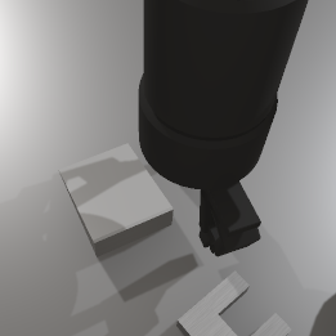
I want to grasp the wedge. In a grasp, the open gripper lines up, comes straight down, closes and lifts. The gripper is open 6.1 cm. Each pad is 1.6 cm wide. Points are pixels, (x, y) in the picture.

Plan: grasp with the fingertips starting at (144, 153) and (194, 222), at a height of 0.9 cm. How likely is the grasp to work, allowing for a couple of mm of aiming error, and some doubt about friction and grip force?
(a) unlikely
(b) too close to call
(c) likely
a
